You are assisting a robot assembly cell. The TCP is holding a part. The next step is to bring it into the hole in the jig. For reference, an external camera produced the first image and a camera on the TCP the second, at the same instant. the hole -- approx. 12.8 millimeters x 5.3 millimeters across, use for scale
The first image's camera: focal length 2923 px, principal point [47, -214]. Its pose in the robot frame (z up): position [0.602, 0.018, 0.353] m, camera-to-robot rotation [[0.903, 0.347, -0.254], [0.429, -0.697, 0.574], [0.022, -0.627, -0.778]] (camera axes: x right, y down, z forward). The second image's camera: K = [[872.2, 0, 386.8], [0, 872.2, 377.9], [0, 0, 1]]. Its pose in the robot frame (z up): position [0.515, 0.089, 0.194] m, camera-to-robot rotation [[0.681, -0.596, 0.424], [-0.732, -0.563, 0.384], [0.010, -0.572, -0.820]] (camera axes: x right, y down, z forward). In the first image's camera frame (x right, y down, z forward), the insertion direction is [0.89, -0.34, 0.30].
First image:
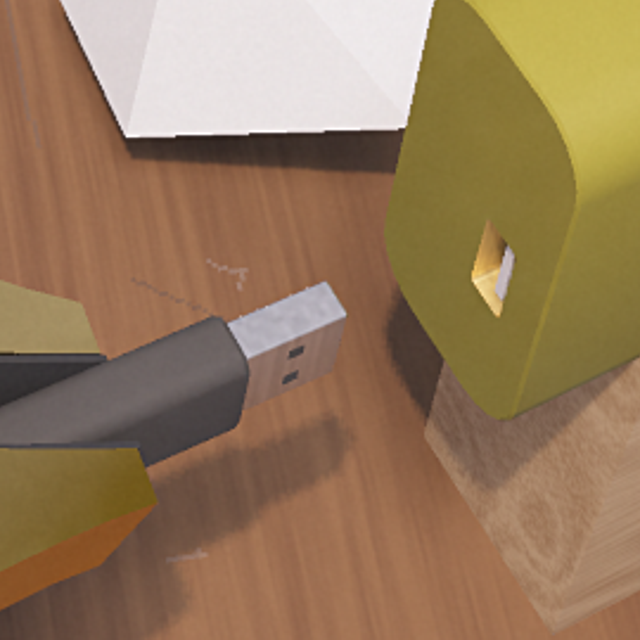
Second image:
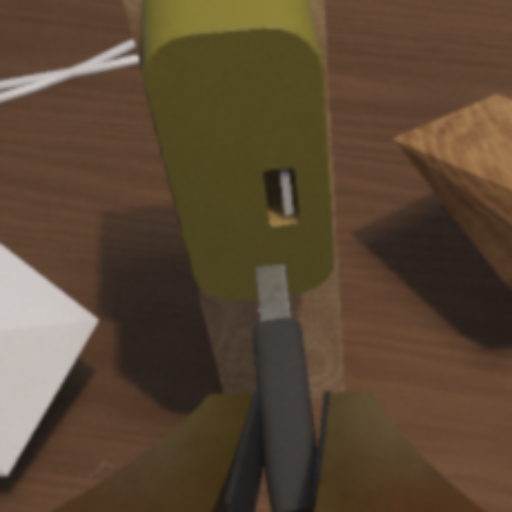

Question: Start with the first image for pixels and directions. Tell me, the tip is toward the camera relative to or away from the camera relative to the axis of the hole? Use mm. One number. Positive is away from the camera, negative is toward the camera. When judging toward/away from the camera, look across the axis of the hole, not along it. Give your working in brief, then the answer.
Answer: The first image: tip at [330, 326], hole at [493, 268]
The second image: tip at [273, 290], hole at [282, 197]
Let g be the gap along the axis, d the offset away from the first image's camera, and s the offset downward in the first image
s ≈ -1.6 mm
In the first image it looks 17.6 mm out along the axis: 0.93 g + 0.37 d = 17.6
In the second image it looks -3.5 mm across the axis (right is positive): -0.4 d + 0.92 s = -3.5
Solving: g = 16.9 mm, d = 5.1 mm
Final answer: 5.1

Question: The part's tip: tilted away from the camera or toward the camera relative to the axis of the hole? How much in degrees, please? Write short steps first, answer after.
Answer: If it were straight, the part would be seen about 71° from end-on
It's seen about 70° from end-on
Its rear end leans 71 - 70 = 1° toward the camera, so its tip points away from the camera
Final answer: Away, 1°
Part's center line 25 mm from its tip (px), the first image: [115, 420]
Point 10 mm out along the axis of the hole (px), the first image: [410, 307]
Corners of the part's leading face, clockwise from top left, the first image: [326, 278], [349, 314], [334, 372], [312, 337]
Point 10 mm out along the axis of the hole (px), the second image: [288, 240]
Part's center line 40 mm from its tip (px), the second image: [297, 507]
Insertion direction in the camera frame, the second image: [-0.17, -0.81, 0.56]
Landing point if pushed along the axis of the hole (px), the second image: [264, 216]
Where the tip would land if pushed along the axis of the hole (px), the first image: [470, 261]
